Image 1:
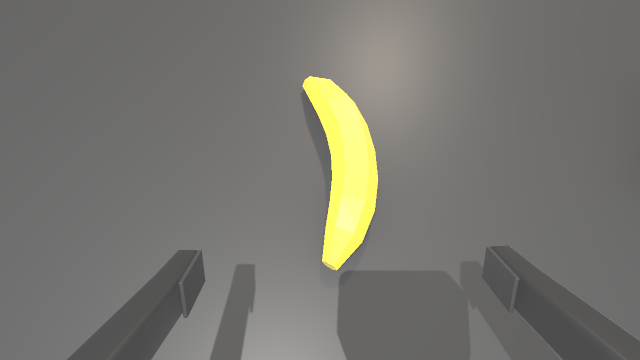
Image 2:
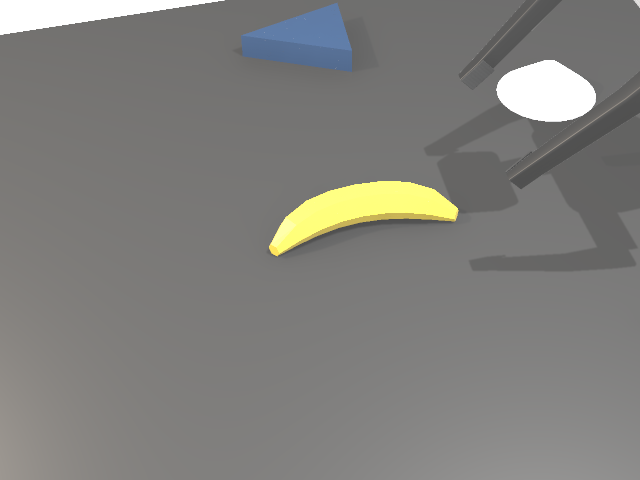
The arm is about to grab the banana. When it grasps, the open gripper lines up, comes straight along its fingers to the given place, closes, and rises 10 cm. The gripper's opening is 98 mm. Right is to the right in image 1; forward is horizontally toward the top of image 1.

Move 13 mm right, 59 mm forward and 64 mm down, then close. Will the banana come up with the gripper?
Yes

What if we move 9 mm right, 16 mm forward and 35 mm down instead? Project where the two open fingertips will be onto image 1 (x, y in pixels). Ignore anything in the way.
(248, 248) and (465, 246)

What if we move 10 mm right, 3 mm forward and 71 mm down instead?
(260, 294) and (446, 291)

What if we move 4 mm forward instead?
(205, 253) and (481, 249)

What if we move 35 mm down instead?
(226, 285) and (451, 282)

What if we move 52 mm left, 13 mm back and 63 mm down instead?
(127, 325) and (331, 322)

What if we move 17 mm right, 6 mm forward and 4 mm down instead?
(256, 251) and (523, 248)

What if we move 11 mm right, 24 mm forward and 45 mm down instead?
(258, 238) and (459, 235)

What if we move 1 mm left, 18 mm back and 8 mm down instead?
(198, 324) and (480, 320)
